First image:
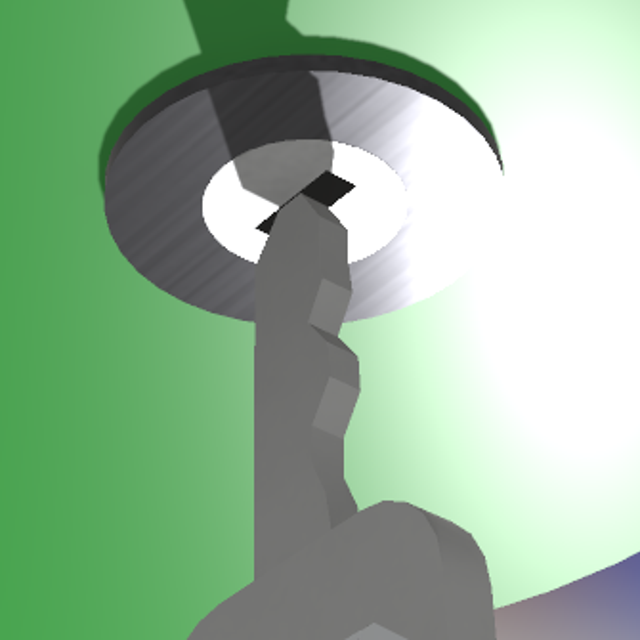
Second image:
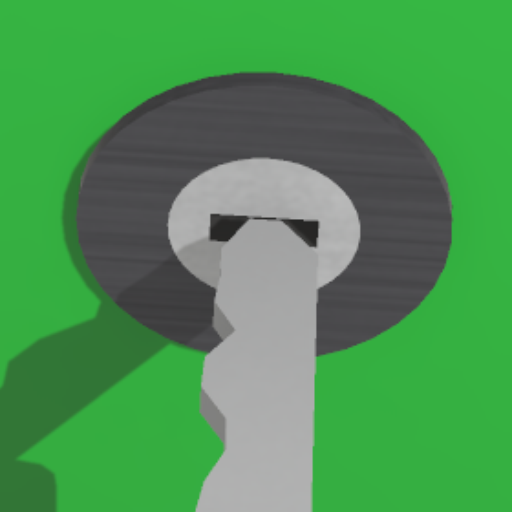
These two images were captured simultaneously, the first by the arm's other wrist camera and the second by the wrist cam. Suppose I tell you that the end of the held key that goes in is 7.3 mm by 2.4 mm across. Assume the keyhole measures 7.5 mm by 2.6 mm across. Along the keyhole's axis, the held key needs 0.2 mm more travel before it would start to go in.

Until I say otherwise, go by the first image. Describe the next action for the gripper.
It's lined up and straight, so guide it straight in.
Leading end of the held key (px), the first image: (304, 208)
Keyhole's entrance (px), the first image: (305, 206)
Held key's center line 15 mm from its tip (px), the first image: (307, 407)
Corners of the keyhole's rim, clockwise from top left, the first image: (253, 227), (326, 169), (357, 185), (284, 242)
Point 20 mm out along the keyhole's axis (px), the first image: (310, 478)
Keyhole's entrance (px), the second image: (263, 230)
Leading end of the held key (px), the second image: (264, 232)
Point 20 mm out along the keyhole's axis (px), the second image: (250, 462)
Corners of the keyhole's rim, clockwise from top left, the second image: (210, 213), (319, 220), (316, 247), (209, 240)
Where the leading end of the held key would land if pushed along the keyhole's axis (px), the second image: (265, 230)
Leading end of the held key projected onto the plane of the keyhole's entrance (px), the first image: (304, 207)
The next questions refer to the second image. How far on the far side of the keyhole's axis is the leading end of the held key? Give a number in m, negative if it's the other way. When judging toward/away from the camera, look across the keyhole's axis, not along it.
0.0000
